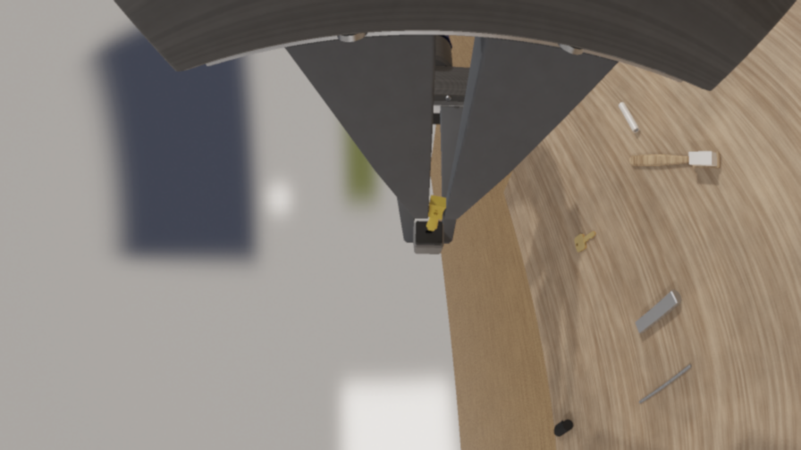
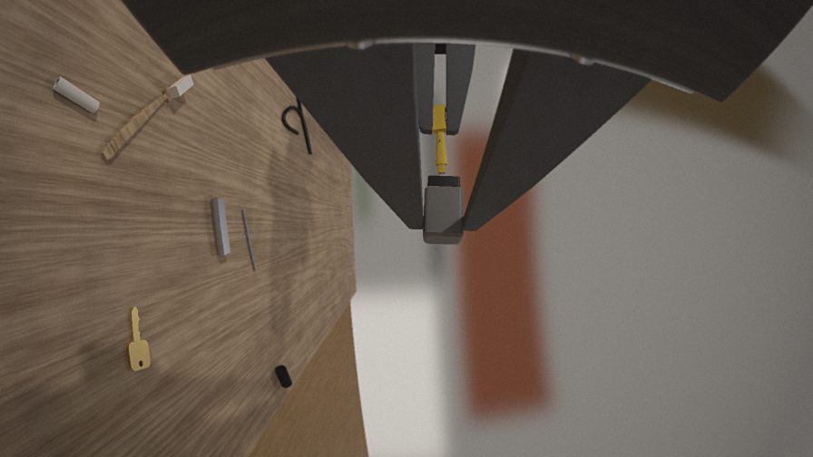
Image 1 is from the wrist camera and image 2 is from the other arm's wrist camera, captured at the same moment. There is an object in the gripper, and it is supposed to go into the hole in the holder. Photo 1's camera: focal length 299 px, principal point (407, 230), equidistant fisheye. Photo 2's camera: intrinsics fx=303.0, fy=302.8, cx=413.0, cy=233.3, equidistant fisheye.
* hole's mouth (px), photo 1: (429, 231)
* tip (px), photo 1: (431, 229)
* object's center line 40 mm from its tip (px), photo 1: (437, 206)
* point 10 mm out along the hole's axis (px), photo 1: (429, 227)
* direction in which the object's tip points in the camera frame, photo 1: [0.00, 0.28, 0.96]
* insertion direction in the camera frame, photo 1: [0.04, 0.25, 0.97]
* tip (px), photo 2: (441, 173)
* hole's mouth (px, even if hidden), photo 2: (443, 181)
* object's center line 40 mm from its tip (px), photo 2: (439, 116)
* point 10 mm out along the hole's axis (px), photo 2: (443, 166)
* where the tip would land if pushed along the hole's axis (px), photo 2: (441, 181)
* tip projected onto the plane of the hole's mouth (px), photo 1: (430, 231)

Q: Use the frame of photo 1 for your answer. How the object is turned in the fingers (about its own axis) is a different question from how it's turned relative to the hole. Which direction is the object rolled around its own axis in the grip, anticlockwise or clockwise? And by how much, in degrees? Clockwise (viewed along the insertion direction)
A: Unclear from this view: probably between 39 deg clockwise and 2 deg clockwise. A closer look or another angle would help.

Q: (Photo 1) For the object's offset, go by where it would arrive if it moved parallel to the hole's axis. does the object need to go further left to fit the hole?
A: yes

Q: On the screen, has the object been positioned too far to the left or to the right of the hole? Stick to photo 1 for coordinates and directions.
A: It has been positioned too far to the right.

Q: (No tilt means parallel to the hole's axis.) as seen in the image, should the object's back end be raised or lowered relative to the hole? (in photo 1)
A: it should be lowered.

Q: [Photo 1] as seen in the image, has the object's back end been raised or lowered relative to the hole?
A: it's been raised.

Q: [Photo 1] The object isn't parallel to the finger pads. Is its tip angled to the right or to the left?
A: left

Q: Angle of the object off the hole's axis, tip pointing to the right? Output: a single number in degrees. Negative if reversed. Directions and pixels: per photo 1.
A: -2

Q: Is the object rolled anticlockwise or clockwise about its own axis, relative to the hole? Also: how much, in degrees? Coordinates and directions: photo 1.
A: Can't tell exactly from this view: probably between 28 deg clockwise and 9 deg anticlockwise. I'd look again from closer, or from another side.

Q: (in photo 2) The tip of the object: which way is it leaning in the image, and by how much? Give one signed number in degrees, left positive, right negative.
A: -2°
